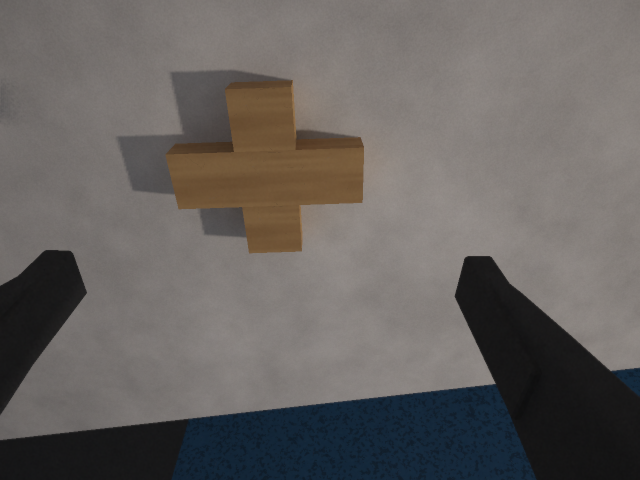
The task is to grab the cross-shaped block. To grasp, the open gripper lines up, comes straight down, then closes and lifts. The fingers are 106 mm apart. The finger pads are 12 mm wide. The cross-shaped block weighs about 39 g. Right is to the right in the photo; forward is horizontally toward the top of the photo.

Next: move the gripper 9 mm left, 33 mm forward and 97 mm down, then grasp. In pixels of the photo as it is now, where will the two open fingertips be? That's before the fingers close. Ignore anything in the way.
(144, 82) and (383, 88)

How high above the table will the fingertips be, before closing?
6 mm

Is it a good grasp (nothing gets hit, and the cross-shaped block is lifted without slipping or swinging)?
Yes

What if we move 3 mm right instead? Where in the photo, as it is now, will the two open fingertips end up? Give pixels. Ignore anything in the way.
(91, 272) and (468, 277)

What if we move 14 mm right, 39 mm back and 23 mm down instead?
(179, 319) and (456, 322)
